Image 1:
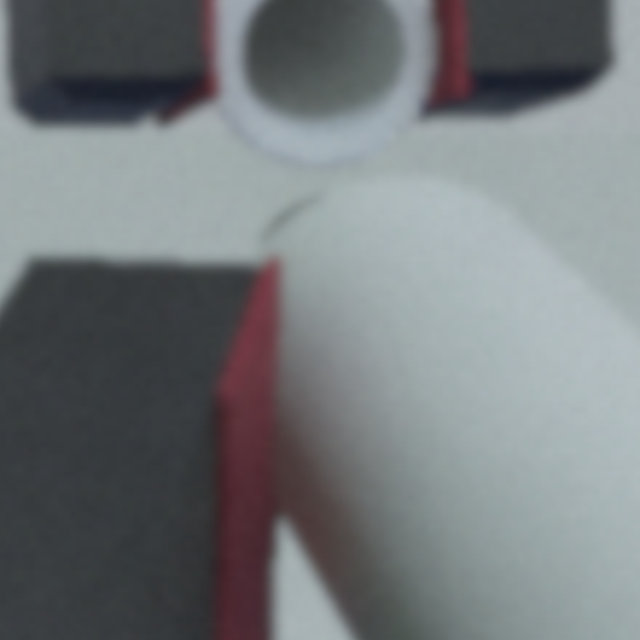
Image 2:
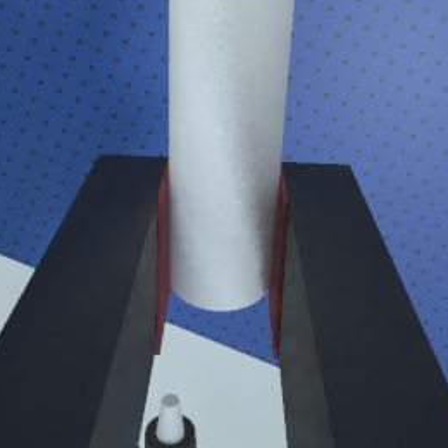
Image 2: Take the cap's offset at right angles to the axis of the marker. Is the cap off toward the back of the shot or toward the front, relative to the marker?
Toward the front
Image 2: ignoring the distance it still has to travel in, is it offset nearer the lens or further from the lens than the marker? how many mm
nearer the lens, 3.5 mm
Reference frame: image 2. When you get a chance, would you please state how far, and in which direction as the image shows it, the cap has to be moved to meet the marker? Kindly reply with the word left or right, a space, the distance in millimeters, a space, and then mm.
left 6.8 mm
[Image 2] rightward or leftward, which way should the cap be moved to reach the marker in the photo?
leftward
